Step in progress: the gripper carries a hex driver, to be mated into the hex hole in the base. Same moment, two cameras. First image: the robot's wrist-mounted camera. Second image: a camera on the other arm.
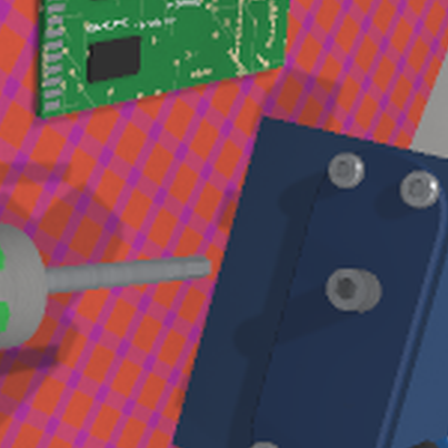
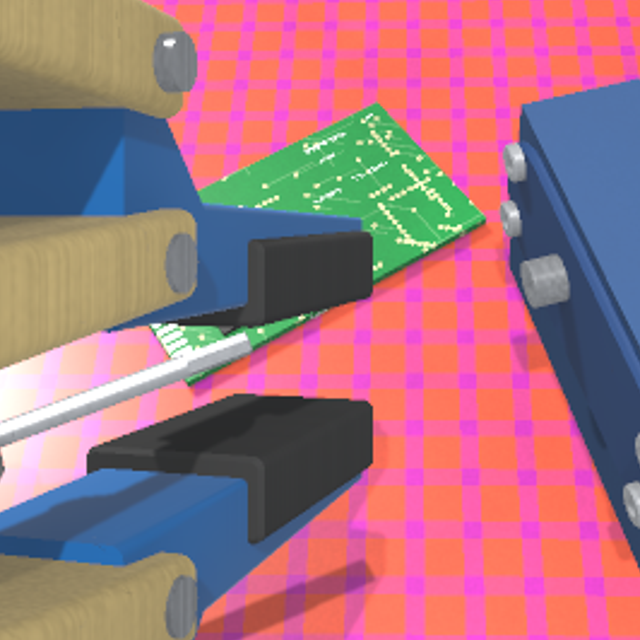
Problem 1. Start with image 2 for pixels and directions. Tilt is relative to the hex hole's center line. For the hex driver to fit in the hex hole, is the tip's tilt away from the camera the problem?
Yes
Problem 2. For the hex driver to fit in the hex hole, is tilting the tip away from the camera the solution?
No
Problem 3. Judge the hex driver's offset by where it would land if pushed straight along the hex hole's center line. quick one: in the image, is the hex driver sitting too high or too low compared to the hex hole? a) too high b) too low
a
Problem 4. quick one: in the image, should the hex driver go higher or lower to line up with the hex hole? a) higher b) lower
b
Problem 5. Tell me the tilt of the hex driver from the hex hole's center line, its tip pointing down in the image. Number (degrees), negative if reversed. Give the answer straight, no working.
-6.8
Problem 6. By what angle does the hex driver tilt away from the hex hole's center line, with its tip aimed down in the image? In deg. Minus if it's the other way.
-6.8
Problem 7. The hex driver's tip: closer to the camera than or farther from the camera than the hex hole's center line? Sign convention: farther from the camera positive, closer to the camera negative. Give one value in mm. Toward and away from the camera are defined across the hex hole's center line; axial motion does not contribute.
-0.5
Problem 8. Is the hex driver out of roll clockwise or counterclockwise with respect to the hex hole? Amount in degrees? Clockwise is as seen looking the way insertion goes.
Unclear from this view: probably between 6.0 deg counterclockwise and 42.0 deg counterclockwise. A closer look or another angle would help.
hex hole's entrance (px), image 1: (345, 288)
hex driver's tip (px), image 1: (203, 266)
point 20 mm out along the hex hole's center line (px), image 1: (282, 281)
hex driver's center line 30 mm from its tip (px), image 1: (66, 279)
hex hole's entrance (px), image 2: (528, 284)
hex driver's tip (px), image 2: (249, 342)
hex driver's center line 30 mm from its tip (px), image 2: (54, 414)
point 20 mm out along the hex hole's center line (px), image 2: (405, 314)
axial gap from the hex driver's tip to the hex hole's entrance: 44.1 mm
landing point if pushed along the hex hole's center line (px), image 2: (527, 275)
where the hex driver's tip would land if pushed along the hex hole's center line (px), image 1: (353, 285)
